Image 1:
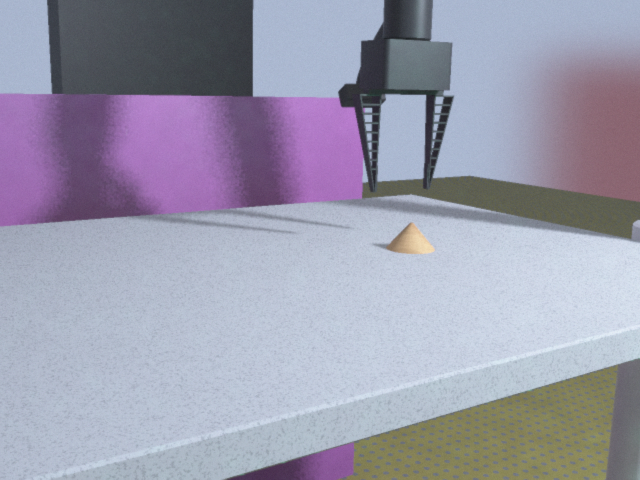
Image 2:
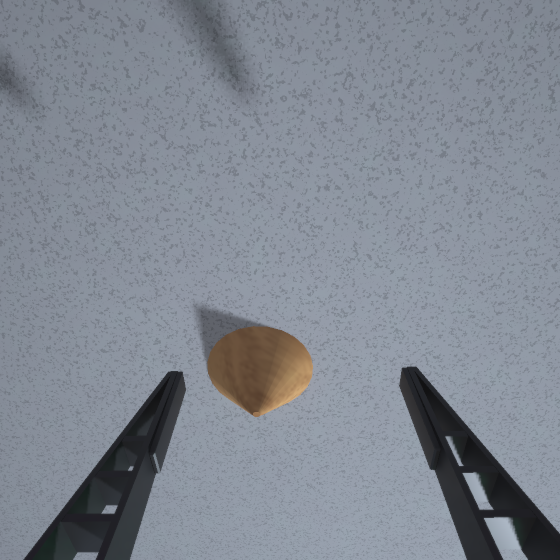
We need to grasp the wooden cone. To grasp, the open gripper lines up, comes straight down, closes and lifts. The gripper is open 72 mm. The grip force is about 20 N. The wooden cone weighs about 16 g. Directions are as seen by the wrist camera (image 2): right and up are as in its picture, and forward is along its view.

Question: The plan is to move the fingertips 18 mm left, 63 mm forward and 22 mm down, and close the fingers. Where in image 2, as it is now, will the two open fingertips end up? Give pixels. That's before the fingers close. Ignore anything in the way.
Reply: [179, 392] and [324, 389]

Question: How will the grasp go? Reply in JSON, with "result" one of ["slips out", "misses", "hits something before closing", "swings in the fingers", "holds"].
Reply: {"result": "slips out"}

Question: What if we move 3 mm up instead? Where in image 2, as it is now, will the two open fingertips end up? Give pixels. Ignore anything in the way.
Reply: [184, 371] and [400, 367]

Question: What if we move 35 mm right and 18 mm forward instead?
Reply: [288, 367] and [477, 364]

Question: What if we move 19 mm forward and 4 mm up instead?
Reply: [197, 357] and [384, 353]

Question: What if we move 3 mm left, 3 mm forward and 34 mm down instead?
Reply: [178, 477] and [388, 474]

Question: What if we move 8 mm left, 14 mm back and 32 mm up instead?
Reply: [146, 285] and [388, 279]

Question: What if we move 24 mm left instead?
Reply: [113, 380] and [328, 376]
